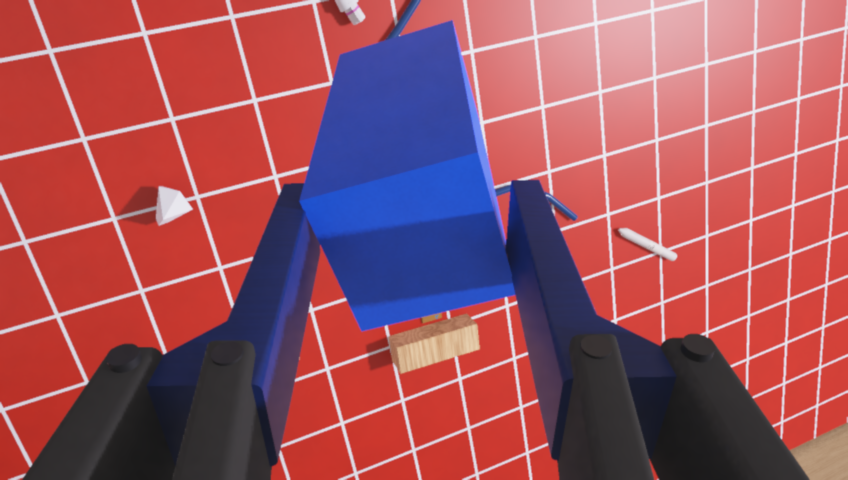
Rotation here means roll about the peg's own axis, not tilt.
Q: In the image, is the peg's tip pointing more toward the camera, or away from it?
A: away

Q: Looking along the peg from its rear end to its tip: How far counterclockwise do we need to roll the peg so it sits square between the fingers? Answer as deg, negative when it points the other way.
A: -16

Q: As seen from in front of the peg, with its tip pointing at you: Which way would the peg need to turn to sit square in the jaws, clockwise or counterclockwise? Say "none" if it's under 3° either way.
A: counterclockwise
